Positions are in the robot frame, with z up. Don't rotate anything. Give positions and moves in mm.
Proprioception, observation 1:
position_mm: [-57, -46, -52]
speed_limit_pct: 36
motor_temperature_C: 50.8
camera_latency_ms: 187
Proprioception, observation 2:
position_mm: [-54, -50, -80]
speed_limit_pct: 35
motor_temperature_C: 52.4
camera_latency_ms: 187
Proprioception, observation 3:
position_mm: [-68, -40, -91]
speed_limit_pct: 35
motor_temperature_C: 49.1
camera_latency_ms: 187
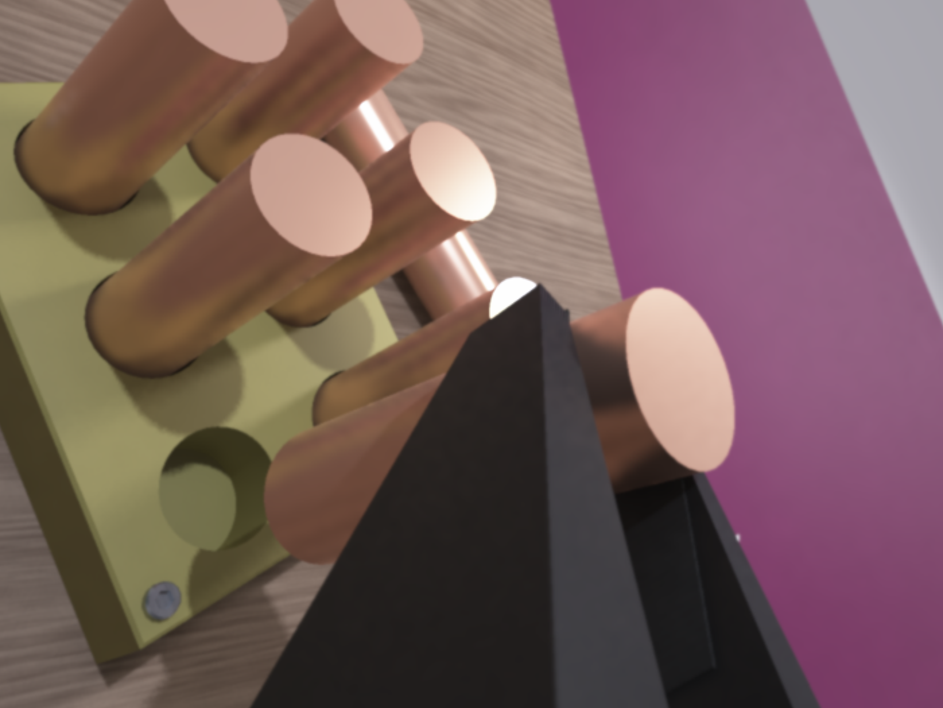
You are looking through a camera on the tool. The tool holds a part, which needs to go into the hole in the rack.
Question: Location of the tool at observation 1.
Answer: [-57, -46, -52]

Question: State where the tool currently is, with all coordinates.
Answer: [-68, -40, -91]

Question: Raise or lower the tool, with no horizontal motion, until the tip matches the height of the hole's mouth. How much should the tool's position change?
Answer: [0, 0, -35]
